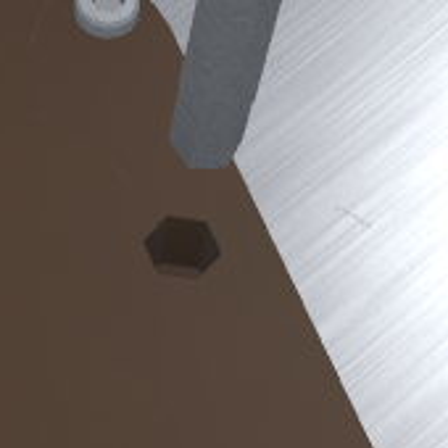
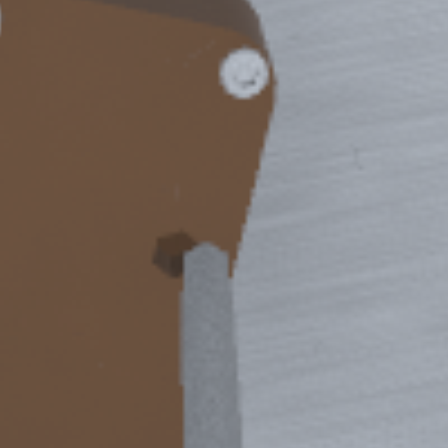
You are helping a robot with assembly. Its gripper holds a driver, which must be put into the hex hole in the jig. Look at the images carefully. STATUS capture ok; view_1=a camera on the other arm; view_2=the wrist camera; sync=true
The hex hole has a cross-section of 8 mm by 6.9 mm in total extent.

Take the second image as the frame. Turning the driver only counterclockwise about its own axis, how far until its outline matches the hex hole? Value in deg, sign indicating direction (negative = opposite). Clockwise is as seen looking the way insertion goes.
-12
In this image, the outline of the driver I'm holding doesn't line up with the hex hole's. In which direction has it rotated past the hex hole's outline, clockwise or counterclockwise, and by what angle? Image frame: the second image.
Counterclockwise, 12°.
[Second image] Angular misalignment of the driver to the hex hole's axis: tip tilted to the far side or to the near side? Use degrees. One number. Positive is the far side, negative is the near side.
-5
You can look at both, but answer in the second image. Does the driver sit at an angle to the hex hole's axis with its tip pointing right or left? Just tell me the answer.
right
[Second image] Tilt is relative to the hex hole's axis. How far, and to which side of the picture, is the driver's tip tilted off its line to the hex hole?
2° to the right
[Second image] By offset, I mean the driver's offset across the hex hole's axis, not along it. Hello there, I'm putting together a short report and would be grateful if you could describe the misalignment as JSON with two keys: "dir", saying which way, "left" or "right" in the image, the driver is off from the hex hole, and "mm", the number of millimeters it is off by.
{"dir": "right", "mm": 4.0}
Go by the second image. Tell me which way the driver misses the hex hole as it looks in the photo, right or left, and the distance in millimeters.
Right, 4.0 millimeters
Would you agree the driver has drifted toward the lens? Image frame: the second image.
Yes
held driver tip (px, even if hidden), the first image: (205, 141)
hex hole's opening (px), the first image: (182, 247)
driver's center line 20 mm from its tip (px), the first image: (232, 26)
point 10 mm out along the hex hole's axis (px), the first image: (190, 190)
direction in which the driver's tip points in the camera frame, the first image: [-0.05, 0.30, 0.95]
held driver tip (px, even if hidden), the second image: (205, 263)
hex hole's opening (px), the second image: (177, 254)
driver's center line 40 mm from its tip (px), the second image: (211, 414)
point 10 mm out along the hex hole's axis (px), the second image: (179, 281)
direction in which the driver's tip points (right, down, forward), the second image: [0.01, -0.58, 0.82]
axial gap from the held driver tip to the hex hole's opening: 11.3 mm
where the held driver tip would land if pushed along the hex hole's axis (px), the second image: (202, 234)
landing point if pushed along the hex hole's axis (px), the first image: (194, 207)
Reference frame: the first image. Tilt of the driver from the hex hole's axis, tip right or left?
left
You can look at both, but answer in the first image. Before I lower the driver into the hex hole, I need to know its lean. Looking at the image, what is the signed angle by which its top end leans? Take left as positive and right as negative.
-2°
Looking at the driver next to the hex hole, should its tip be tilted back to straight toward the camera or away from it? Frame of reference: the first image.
Its tip should be tilted back toward the camera.
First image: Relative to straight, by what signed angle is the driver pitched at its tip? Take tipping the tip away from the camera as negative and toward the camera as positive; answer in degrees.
-5°
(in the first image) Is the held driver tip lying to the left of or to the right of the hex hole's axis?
right
